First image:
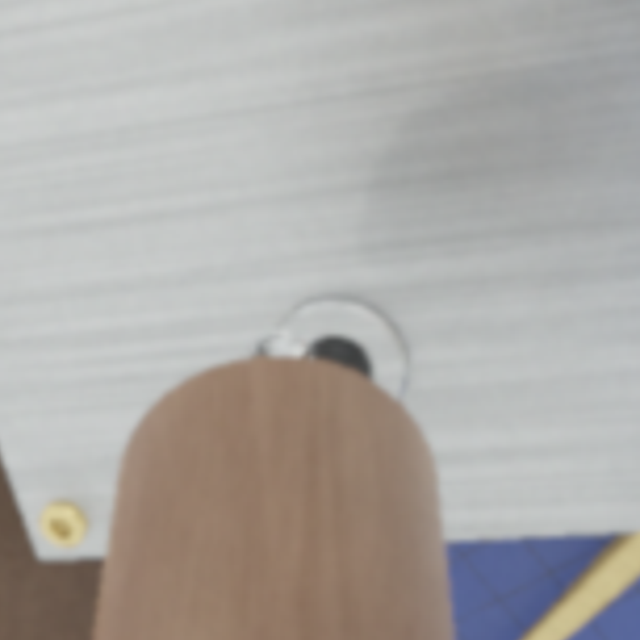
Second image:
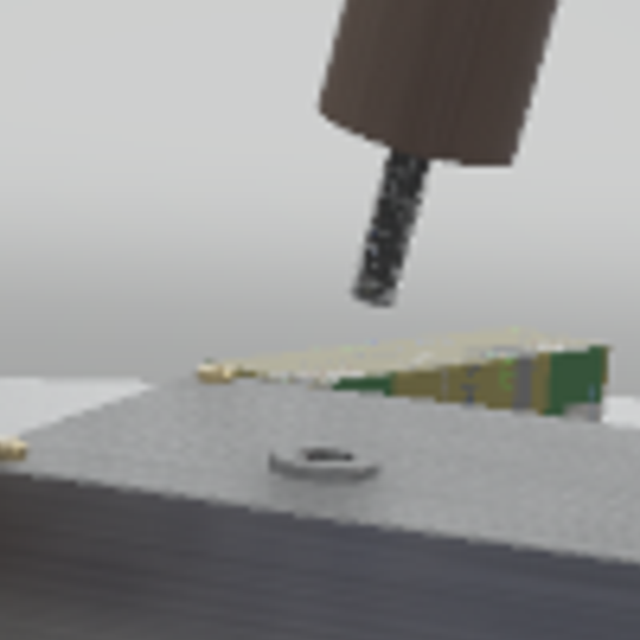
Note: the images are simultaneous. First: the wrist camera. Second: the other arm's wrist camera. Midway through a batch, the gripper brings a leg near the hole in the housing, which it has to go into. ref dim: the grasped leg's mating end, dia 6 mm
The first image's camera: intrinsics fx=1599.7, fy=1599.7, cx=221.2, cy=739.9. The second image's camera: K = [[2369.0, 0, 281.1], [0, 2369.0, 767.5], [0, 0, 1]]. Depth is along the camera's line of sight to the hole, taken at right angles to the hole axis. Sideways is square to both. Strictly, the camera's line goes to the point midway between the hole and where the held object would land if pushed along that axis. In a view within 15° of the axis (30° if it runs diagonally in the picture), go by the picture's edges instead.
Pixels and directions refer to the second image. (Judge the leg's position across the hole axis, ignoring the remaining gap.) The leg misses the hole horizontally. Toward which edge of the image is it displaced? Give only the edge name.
right

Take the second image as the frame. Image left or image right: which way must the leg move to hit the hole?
Image left

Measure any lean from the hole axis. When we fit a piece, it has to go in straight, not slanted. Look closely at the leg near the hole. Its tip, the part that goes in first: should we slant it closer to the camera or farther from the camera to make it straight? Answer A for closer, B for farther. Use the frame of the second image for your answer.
A

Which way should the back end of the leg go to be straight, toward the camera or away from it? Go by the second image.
Away from the camera, by 8.1°.

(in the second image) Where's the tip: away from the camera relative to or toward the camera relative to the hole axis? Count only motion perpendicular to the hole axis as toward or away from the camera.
Away

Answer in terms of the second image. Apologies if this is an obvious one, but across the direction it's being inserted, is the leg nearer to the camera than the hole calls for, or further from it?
further
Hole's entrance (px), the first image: (336, 369)
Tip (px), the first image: (280, 360)
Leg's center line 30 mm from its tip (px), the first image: (275, 567)
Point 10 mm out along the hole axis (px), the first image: (313, 420)
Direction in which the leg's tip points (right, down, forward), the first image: [0.04, -0.68, 0.74]
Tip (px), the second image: (372, 299)
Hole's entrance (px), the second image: (325, 454)
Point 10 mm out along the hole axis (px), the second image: (330, 374)
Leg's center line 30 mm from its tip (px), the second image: (435, 61)
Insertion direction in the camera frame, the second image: [-0.05, 0.94, 0.33]
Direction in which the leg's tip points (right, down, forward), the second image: [-0.23, 0.86, 0.46]
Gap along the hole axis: 18.0 mm
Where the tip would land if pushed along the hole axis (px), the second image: (362, 441)
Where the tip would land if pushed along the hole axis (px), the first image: (326, 270)

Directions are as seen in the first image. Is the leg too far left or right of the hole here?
left

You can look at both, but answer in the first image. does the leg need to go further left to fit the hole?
no
